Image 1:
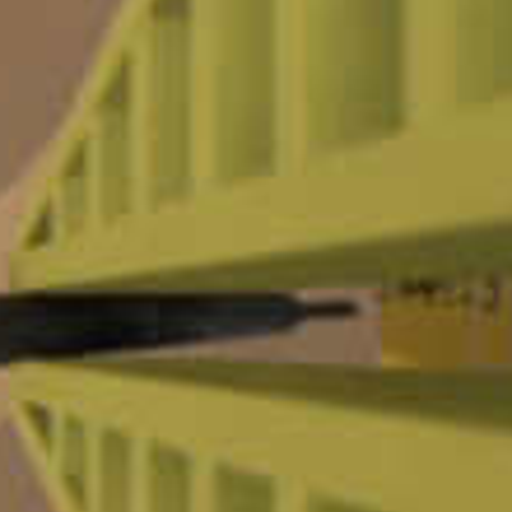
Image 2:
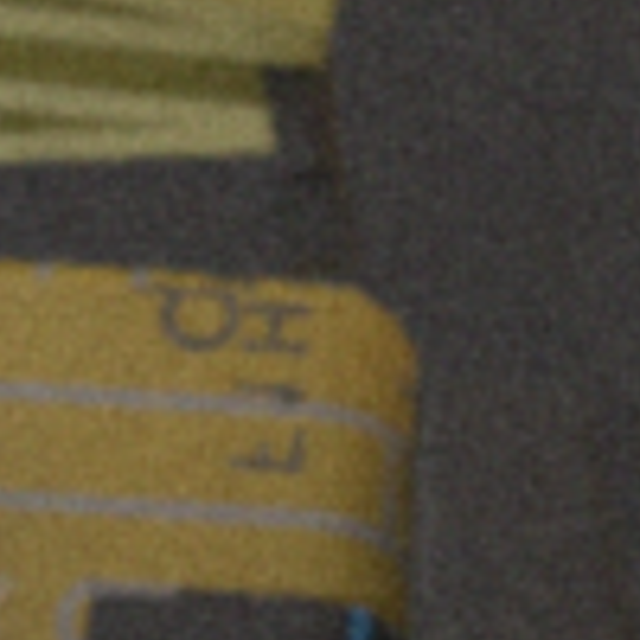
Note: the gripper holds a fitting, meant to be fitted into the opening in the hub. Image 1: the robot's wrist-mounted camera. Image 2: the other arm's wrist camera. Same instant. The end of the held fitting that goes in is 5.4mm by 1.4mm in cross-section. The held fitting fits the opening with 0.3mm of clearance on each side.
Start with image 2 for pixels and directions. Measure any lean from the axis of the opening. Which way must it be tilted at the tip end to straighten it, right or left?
left
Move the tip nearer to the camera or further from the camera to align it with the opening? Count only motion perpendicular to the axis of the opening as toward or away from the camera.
nearer
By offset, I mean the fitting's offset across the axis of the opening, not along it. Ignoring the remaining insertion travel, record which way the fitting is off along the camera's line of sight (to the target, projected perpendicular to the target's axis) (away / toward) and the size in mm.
Away, 2.4 mm
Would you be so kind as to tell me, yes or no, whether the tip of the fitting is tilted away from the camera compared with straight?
No
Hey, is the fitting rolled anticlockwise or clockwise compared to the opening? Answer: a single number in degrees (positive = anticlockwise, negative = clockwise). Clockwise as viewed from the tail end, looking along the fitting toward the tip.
+2
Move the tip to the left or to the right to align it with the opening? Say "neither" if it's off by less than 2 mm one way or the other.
left
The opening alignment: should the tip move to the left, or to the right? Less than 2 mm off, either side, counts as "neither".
left
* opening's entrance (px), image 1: (417, 282)
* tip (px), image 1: (341, 308)
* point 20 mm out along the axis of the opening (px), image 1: (208, 281)
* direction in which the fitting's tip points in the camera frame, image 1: [0.92, -0.06, 0.38]
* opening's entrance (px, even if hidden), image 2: (278, 335)
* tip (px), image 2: (322, 268)
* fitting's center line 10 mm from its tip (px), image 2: (305, 136)
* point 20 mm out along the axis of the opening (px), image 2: (300, 58)
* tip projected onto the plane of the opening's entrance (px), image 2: (316, 358)
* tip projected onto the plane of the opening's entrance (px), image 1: (401, 308)
